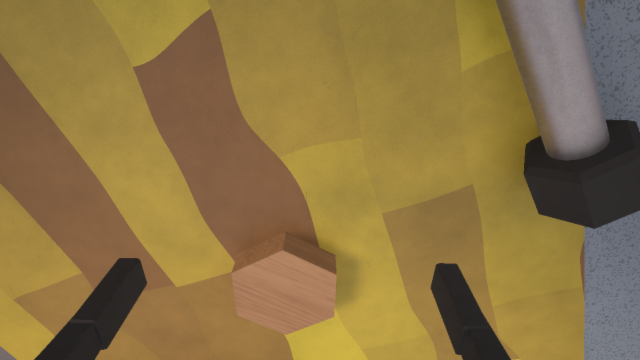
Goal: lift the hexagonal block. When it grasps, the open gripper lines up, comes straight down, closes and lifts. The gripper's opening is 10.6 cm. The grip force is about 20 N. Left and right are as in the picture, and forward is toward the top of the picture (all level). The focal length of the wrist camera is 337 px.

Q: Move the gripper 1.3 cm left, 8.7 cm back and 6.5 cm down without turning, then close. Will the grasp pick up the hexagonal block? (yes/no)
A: yes

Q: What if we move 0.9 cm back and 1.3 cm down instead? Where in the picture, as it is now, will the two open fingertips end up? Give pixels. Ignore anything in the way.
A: (164, 265) and (420, 269)

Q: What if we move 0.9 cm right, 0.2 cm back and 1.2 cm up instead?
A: (155, 299) and (468, 304)

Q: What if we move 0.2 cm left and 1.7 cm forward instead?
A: (126, 233) and (434, 239)

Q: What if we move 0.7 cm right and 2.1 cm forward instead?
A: (149, 223) and (462, 229)

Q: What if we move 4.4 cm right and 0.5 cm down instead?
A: (266, 261) and (543, 265)

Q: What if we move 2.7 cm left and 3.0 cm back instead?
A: (96, 325) and (355, 330)

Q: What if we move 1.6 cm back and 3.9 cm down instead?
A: (189, 238) and (404, 242)
